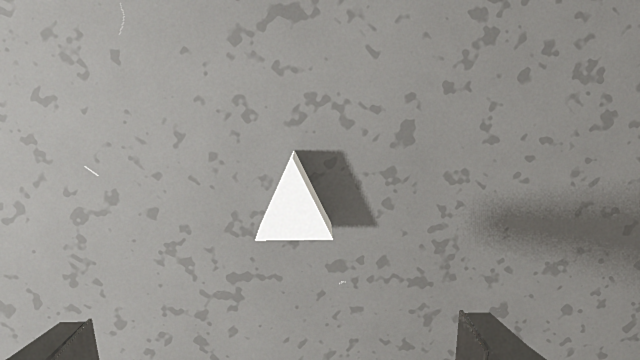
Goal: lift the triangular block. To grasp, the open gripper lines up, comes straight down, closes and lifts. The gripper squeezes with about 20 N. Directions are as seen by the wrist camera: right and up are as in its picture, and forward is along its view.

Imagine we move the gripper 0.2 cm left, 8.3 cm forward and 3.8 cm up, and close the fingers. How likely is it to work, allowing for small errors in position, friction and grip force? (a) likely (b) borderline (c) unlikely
b

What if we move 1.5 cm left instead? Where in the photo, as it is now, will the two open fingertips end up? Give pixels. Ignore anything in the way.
[34, 346] and [395, 338]

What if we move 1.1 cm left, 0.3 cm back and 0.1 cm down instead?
[42, 354] and [413, 345]

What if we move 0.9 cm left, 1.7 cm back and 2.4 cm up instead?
[9, 263] and [443, 254]
